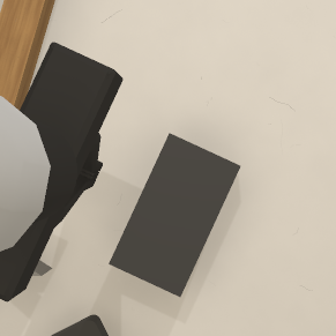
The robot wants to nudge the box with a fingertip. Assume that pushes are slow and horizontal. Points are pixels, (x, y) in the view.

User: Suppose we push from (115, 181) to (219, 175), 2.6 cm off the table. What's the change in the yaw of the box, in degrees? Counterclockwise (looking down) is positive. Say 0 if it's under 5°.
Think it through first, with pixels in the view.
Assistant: In the view, it goes mostly right.
The center of mass is at (176, 211).
The push's line passes above the center of mass.
Pushing right, above the center of mass, turns it clockwise.
Answer: -42
